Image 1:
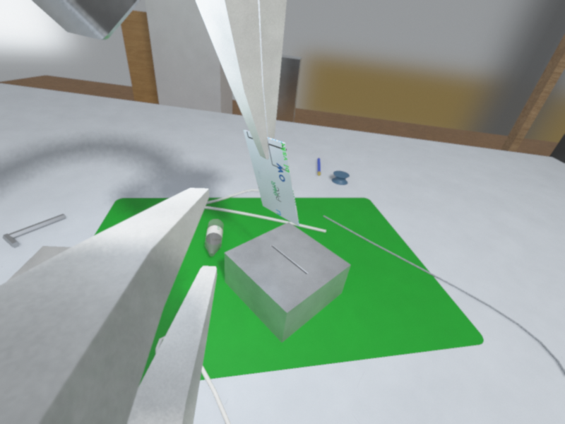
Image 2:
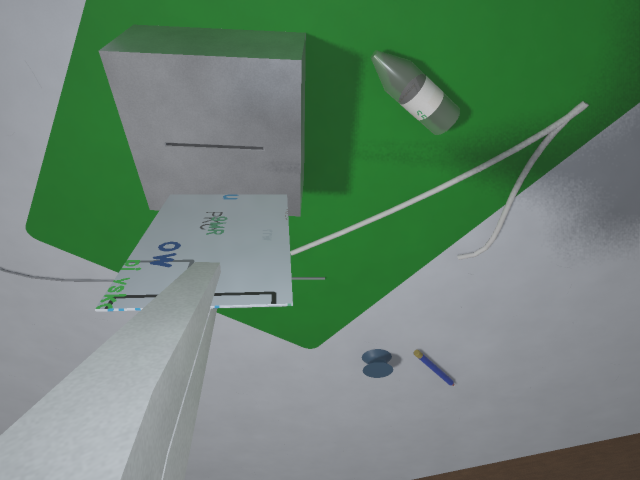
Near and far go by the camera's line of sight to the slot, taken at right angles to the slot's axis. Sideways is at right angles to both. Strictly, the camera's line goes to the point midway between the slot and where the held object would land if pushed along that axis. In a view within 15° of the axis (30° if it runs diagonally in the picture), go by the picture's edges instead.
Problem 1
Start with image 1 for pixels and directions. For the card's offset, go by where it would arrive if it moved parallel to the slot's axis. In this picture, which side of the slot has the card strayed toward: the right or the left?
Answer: It has strayed toward the left.
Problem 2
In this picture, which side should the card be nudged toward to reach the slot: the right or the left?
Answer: It should be nudged toward the right.
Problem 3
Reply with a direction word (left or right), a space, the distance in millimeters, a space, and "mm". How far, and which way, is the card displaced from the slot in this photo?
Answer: left 15 mm
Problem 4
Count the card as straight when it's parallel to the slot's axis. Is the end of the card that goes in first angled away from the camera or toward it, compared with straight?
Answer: away
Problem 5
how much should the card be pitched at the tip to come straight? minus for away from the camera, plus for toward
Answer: +7.3°
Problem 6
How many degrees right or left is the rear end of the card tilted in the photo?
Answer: 14.3° left.
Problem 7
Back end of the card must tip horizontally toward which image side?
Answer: Right
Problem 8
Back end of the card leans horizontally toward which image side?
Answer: Left
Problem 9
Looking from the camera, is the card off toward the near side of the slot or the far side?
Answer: Far side
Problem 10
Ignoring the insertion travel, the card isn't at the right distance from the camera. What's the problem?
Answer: It's too far from the camera.
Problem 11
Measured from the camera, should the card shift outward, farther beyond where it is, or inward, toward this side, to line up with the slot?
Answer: Inward
